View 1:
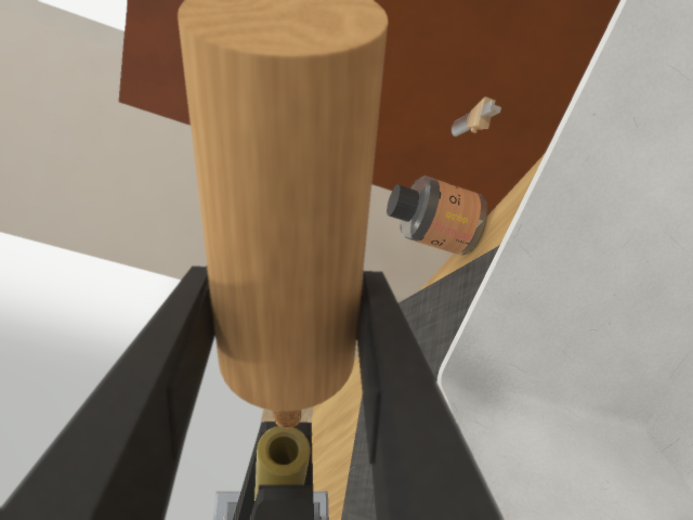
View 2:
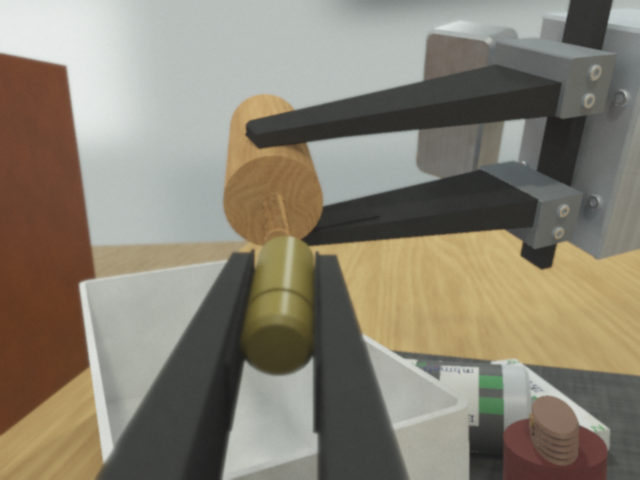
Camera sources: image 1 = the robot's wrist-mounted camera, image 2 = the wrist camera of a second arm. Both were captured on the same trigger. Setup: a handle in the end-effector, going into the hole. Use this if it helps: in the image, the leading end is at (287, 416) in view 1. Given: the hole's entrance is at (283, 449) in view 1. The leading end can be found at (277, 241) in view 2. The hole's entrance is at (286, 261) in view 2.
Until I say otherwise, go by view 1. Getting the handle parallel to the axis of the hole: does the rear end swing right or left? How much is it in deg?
right, 4°

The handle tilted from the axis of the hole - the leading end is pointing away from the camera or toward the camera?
toward

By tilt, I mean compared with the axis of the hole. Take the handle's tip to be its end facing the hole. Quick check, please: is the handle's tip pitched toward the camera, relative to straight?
Yes

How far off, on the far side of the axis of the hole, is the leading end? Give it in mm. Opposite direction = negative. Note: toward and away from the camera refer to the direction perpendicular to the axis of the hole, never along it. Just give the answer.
2

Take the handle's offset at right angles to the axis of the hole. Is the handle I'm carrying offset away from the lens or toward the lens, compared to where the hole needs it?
It's offset away from the lens.

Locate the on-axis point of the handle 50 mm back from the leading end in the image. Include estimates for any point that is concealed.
(286, 232)

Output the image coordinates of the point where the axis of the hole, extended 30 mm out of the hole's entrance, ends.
(292, 377)

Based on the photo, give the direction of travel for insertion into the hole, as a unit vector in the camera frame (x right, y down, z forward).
[-0.12, 0.66, 0.74]

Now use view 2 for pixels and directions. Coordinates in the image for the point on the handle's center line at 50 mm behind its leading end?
(269, 162)

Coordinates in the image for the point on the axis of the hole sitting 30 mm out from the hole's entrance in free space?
(291, 208)

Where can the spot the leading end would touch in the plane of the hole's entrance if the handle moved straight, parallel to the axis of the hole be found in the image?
(274, 262)

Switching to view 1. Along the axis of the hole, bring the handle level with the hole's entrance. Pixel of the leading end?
(285, 439)
